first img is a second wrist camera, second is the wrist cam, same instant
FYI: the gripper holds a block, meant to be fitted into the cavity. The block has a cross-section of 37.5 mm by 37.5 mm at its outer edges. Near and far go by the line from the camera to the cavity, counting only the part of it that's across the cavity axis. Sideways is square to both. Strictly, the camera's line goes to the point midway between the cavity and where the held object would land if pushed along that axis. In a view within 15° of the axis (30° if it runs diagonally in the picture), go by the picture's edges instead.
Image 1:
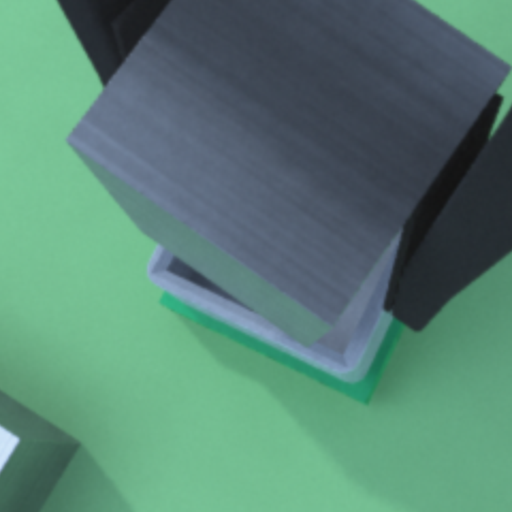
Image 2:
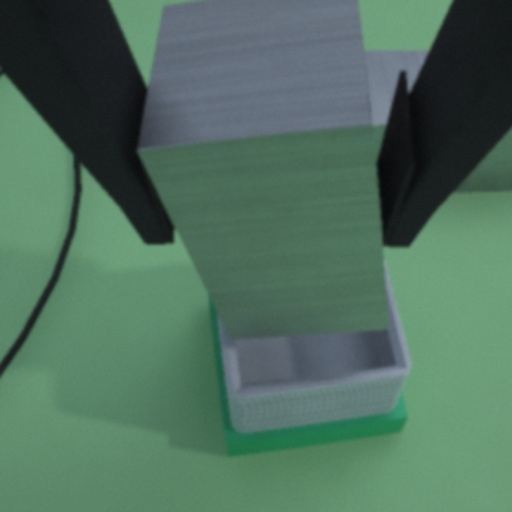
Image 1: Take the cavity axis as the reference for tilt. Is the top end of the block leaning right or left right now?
Right
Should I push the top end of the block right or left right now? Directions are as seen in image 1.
Left
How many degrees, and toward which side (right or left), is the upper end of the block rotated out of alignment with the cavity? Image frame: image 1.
6° to the right
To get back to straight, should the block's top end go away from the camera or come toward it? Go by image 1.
Away
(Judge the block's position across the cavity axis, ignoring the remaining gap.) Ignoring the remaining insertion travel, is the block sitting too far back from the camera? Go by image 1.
No.
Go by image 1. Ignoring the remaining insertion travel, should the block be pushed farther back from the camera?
Yes.
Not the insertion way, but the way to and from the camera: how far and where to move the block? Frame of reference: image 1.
1.0 mm farther from the camera
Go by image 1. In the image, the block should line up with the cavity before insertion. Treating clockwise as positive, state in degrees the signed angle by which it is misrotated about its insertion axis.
+9°
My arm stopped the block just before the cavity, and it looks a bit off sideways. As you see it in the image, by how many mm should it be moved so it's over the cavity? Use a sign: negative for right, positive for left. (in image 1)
-1.2 mm
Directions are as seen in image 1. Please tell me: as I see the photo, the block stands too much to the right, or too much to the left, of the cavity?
Too much to the left
